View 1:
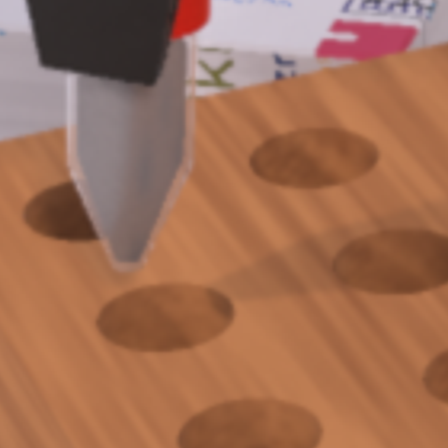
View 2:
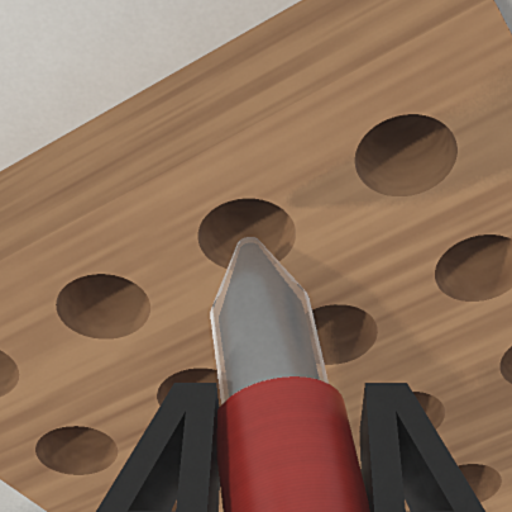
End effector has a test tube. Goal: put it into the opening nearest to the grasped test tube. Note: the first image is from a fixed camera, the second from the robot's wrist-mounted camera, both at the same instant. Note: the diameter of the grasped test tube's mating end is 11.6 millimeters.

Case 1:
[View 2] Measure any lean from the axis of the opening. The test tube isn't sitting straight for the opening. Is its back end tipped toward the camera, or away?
Away
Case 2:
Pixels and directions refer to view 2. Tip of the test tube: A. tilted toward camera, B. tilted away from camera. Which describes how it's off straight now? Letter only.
A
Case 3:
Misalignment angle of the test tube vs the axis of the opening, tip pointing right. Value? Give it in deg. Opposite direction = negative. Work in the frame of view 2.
-5.4
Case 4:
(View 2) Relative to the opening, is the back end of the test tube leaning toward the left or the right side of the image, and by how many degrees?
Toward the right side, 5.4 degrees
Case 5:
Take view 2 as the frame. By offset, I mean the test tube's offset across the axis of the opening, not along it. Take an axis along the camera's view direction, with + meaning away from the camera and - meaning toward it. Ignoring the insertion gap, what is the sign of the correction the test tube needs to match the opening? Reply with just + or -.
+
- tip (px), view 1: (127, 265)
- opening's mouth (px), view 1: (165, 317)
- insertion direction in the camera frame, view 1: [0.04, 0.93, 0.38]
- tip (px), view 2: (248, 244)
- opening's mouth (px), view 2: (247, 236)
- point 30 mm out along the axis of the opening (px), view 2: (256, 427)
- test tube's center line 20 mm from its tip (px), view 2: (272, 378)
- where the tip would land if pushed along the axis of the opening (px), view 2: (247, 217)
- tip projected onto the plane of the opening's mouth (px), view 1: (131, 315)
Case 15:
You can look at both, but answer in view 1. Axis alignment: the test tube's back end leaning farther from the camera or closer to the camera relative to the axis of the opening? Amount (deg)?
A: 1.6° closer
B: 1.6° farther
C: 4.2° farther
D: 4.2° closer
C
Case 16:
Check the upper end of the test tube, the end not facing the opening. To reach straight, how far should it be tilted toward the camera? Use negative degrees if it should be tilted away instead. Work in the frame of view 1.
4.2°
